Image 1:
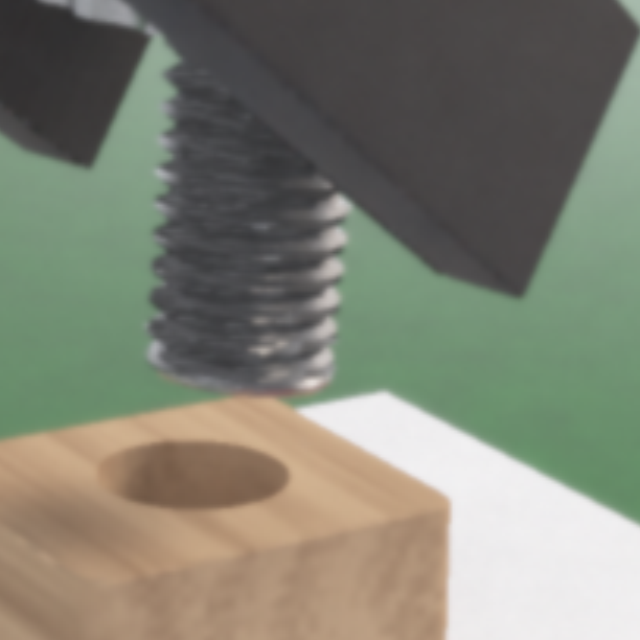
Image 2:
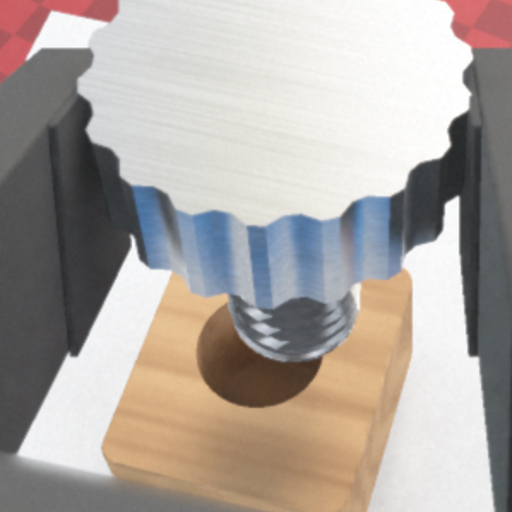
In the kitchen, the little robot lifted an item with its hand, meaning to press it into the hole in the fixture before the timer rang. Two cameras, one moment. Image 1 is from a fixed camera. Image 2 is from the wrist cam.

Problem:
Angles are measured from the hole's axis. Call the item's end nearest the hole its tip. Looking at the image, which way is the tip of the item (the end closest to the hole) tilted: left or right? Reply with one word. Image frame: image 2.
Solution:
left
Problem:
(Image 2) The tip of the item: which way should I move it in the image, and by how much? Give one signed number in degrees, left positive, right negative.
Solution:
-3°
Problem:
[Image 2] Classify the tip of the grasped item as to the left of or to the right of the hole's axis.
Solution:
Right
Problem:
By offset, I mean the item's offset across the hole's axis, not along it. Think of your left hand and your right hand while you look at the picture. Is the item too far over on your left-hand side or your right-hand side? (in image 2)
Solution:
It's too far over on the right-hand side.
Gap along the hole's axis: 10.5 mm
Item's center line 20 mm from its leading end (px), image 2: (287, 209)
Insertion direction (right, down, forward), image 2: [0.00, 0.55, 0.83]
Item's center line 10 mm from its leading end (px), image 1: (248, 253)
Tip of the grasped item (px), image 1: (238, 371)
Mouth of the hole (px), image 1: (193, 474)
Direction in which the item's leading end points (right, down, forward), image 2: [-0.02, 0.63, 0.77]
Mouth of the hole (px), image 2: (260, 348)
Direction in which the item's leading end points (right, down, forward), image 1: [-0.16, 0.90, 0.41]
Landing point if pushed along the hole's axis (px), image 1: (239, 489)
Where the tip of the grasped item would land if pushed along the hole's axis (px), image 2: (300, 347)
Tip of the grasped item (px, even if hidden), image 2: (295, 309)
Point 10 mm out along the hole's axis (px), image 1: (191, 362)
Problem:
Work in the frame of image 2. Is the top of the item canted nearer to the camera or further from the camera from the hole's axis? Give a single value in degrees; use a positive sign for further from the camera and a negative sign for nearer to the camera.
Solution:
5
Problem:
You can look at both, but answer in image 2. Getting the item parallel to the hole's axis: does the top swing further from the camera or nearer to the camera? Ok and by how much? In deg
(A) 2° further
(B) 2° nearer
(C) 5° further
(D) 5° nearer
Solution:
D
